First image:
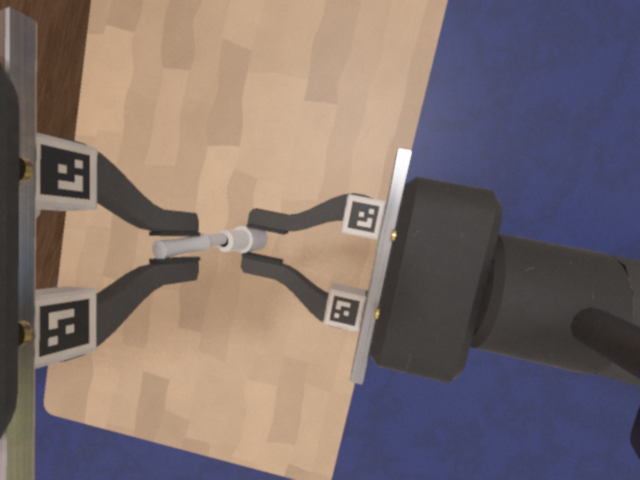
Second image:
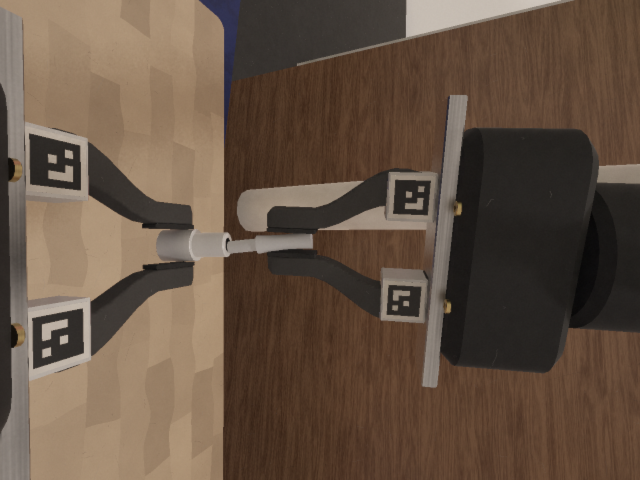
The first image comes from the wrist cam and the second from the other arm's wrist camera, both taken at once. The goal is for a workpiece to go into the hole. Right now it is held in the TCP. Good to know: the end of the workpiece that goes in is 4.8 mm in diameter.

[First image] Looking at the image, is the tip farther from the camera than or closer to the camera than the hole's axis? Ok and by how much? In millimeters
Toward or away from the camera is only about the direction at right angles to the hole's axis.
0 mm
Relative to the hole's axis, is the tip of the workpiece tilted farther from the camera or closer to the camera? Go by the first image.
closer
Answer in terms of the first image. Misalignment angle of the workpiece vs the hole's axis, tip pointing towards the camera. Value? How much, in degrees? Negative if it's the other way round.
3
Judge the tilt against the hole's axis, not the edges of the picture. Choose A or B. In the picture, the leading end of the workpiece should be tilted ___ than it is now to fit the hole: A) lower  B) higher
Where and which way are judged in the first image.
A
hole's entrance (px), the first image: [223, 241]
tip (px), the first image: [222, 238]
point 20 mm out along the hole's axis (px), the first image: [189, 244]
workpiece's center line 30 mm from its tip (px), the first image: [166, 248]
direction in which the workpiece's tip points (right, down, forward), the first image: [0.42, -0.12, 0.90]
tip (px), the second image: [229, 247]
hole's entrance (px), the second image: [227, 244]
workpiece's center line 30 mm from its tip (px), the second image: [304, 240]
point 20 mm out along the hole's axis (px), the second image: [277, 243]
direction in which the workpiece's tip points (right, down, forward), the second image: [-0.99, 0.10, 0.07]
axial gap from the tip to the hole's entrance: 0 mm
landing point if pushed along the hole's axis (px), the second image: [228, 247]
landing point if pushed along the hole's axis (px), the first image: [223, 238]
